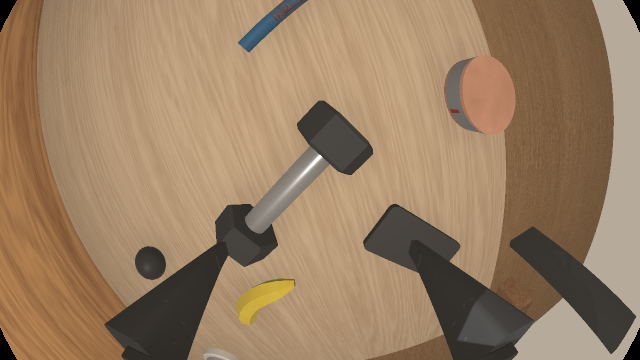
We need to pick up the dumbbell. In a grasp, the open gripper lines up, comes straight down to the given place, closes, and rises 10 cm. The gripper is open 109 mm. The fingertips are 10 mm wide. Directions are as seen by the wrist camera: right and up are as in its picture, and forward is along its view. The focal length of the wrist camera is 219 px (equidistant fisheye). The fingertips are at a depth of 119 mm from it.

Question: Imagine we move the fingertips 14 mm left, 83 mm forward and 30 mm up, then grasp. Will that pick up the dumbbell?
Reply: No
